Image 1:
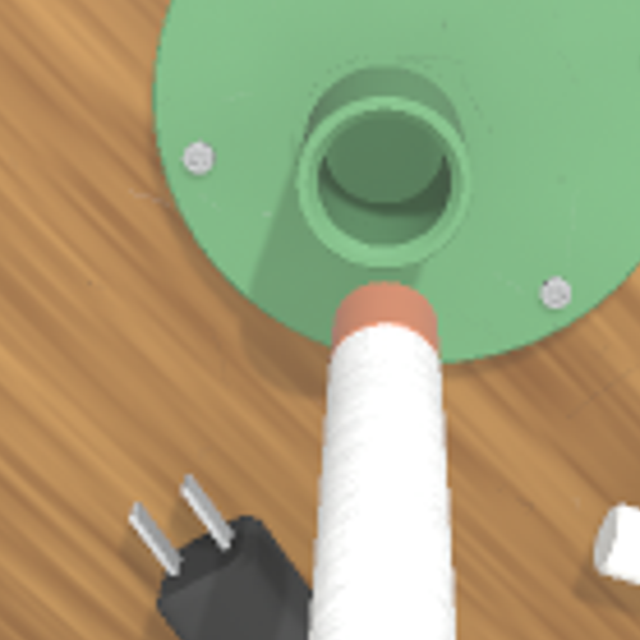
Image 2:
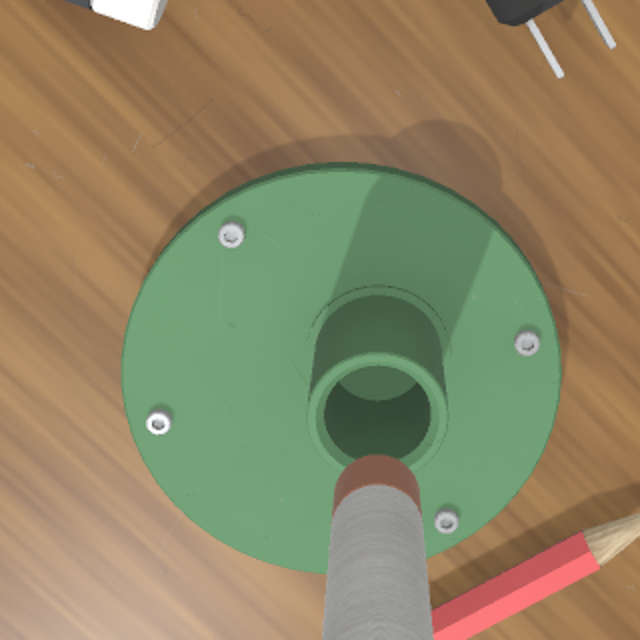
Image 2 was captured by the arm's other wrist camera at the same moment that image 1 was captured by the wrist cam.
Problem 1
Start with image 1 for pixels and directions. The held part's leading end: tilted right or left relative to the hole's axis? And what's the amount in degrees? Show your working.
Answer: Leading end at (385, 325)
50 mm back along its center line: (383, 542)
If it were straight, that would be at (387, 486)
The difference has a component of 4.5 px left
At about 9.35 px/mm, that's 4.5 / 9.35 = 0.5 mm
Its rear end leans asin(0.5 / 50) = 1° that way, so its leading end points right
Answer: right, 1 degree
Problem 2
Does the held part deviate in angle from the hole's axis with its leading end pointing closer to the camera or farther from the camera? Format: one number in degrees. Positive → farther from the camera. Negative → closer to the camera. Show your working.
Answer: Leading end at (385, 325)
50 mm back along its center line: (383, 542)
If it were straight, that would be at (387, 486)
The difference has a component of 58.6 px farther from the camera
At about 8.23 px/mm, that's 58.6 / 8.23 = 7.1 mm
Its rear end leans asin(7.1 / 50) = 8° that way, so its leading end points closer to the camera
Answer: -8
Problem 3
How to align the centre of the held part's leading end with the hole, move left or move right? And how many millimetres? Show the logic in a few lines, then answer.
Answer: Leading end at (385, 325), hole at (384, 185)
Gap along the axis ≈ 43.2 mm
Pushed straight in, it lands at (384, 237)
Its miss has a component of 1.1 px left
Scale that way ≈ 6.01 px/mm
Offset = 1.1 / 6.01 = 0.2 mm
Answer: right, 0.2 mm
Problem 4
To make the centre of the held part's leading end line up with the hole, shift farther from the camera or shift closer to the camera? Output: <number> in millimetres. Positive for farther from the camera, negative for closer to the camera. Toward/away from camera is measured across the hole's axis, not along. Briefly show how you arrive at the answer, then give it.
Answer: Image 1: leading end at (385, 325), hole at (384, 185)
Image 2: leading end at (376, 493), hole at (377, 418)
Let g be the gap along the axis, d the offset away from image 1's camera, and s the offset to the right in image 1
s ≈ -0.2 mm
In image 1 it looks 19.5 mm out along the axis: 0.25 g + 0.97 d = 19.5
In image 2 it looks 12.3 mm out along the axis: 0.47 g - 0.88 d + 0.02 s = 12.3
Solving: g = 43.0 mm, d = 9.0 mm
Answer: -9.0
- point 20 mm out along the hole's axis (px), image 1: (385, 217)
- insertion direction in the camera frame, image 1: [0.00, -0.28, 0.96]
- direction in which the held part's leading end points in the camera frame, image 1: [0.01, -0.41, 0.91]
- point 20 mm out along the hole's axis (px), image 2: (377, 470)
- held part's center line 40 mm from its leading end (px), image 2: (377, 616)
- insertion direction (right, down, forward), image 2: [-0.03, -0.22, 0.97]
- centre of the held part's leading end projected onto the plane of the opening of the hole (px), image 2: (377, 378)
